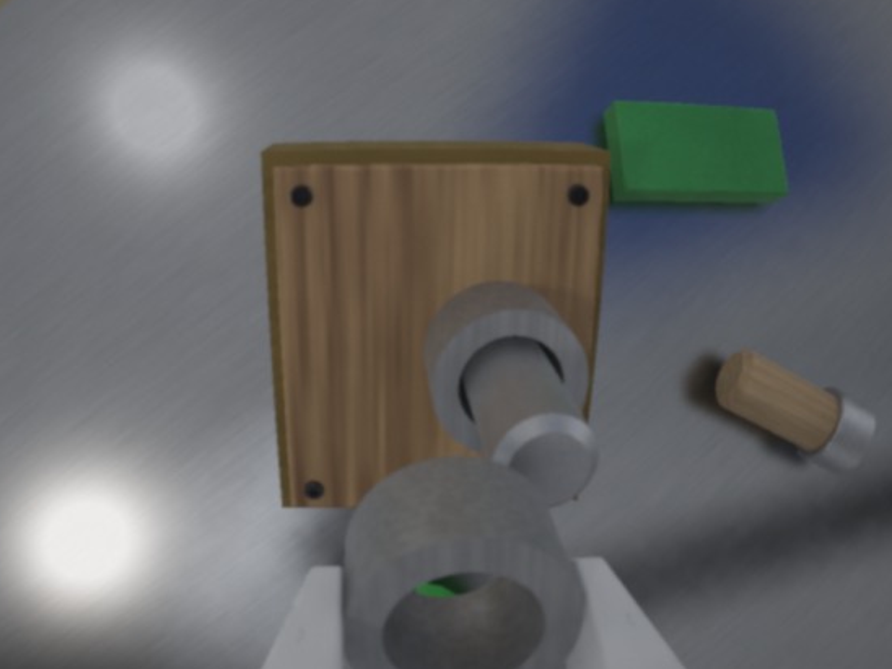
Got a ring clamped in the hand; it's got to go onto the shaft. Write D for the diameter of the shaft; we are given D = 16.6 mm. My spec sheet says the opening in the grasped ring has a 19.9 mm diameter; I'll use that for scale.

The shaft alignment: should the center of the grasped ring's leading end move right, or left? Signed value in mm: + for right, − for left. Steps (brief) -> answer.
Leading end at (449, 544), shaft at (549, 470)
Gap along the axis ≈ 5.9 mm
Pushed straight on, it lands at (445, 520)
Its miss has a component of 113.5 px left
Scale that way ≈ 6.79 px/mm
Offset = 113.5 / 6.79 = 16.7 mm
Final answer: 16.7

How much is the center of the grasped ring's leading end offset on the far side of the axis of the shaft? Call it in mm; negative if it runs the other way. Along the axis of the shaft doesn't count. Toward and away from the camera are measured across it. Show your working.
Leading end at (449, 544), shaft at (549, 470)
Gap along the axis ≈ 5.9 mm
Pushed straight on, it lands at (445, 520)
Its miss has a component of 18.1 px to the far side
Scale that way ≈ 5.54 px/mm
Offset = 18.1 / 5.54 = 3.3 mm
Final answer: 3.3

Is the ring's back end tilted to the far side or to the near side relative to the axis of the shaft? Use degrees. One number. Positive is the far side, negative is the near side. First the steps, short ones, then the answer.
If it were straight, the ring would be seen about 37° from end-on
It's seen about 37° from end-on
Its back end leans 37 - 37 = 0°
Final answer: 0
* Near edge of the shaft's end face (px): (540, 434)
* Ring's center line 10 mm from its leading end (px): (457, 589)
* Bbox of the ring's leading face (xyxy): [345, 454, 551, 619]
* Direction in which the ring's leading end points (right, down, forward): [0.02, -0.32, 0.95]
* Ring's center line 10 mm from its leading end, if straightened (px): (457, 589)
